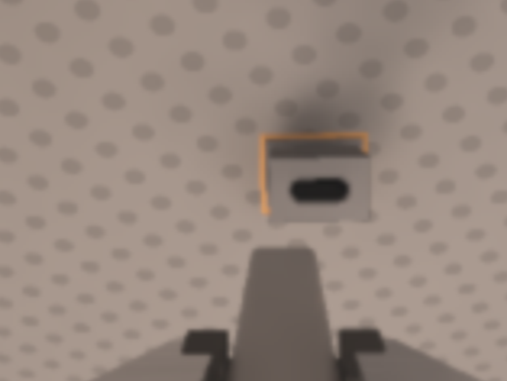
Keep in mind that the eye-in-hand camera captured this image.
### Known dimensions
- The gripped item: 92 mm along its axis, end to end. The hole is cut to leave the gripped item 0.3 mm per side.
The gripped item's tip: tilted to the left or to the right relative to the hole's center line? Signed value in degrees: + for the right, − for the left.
0

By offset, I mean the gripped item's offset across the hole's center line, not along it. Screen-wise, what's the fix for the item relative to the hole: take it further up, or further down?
Take it further up on the screen.

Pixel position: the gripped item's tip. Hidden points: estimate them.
[283, 258]

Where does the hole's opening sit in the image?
[319, 190]

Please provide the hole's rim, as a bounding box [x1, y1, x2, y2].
[290, 178, 348, 202]

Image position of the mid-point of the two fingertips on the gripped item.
[283, 369]

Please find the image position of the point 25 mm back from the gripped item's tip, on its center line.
[283, 284]

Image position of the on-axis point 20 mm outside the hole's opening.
[323, 200]

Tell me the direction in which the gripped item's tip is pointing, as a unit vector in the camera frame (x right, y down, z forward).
[-0.01, -0.21, 0.98]

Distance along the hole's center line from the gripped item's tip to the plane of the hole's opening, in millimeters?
Can't tell exactly when looking along the axis: probably 19 to 43 mm. A side view would settle it.

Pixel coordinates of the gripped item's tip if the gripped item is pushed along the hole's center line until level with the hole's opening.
[283, 229]
